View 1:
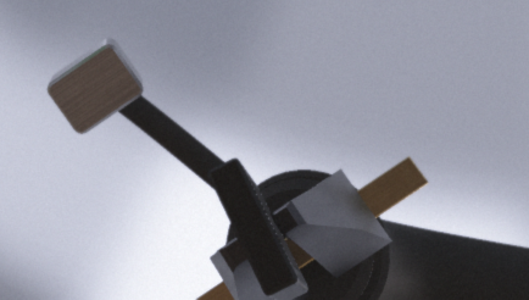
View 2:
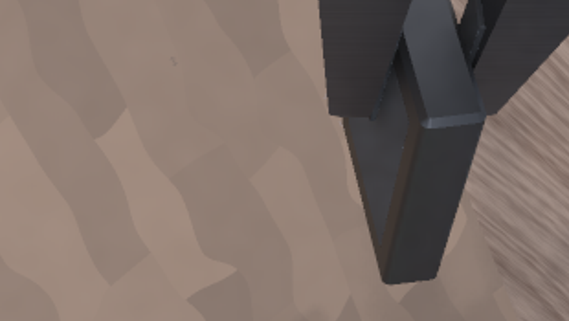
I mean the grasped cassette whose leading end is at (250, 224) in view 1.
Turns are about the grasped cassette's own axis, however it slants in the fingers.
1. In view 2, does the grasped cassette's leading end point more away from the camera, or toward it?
away
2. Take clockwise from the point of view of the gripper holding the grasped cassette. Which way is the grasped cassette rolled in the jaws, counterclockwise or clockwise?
counterclockwise
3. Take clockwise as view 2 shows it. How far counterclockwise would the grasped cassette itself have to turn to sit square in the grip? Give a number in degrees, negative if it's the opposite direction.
-7
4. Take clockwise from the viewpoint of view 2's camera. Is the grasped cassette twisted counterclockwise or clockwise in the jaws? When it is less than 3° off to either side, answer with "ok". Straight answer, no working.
counterclockwise
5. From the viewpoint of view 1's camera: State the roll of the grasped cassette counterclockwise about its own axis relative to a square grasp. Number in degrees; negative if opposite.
-7
